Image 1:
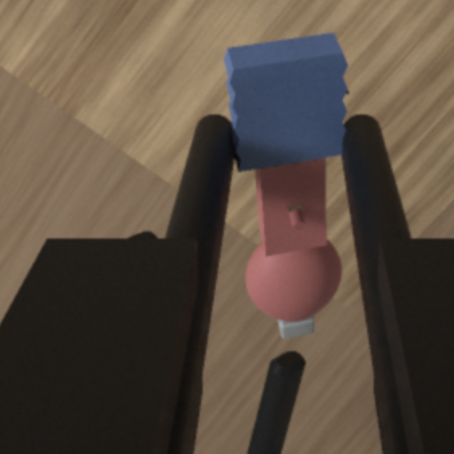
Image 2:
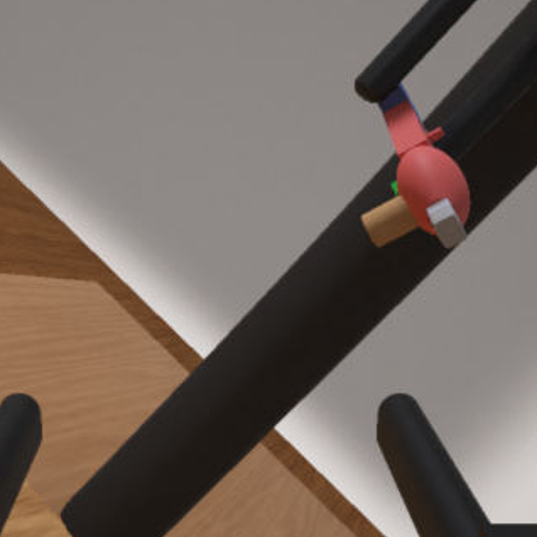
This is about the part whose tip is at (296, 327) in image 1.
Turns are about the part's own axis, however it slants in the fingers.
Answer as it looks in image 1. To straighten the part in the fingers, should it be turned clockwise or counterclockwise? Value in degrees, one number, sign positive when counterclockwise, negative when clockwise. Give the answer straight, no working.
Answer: -12
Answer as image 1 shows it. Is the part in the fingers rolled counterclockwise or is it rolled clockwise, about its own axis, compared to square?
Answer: counterclockwise
